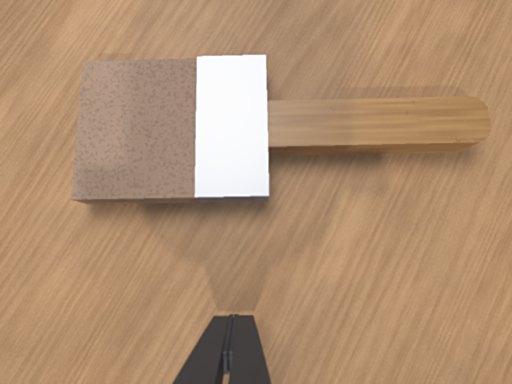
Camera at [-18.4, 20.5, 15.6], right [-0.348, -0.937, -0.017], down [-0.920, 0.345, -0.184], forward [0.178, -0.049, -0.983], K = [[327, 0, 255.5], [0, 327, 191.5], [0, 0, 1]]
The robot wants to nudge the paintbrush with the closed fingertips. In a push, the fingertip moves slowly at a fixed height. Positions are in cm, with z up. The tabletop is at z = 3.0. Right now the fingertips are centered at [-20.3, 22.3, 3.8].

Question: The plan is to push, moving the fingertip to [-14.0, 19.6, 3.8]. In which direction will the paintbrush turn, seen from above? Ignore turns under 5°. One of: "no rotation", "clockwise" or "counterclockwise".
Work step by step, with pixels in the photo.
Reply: The push goes from [234, 322] to [243, 133].
In the photo, it goes mostly up.
The center of mass is at [241, 129].
The push's line passes through the center of mass.
Pushing up, through the center of mass, slides it with almost no turn.
Answer: no rotation

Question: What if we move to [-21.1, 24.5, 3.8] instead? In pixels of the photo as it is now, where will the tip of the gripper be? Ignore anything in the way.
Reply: [179, 370]
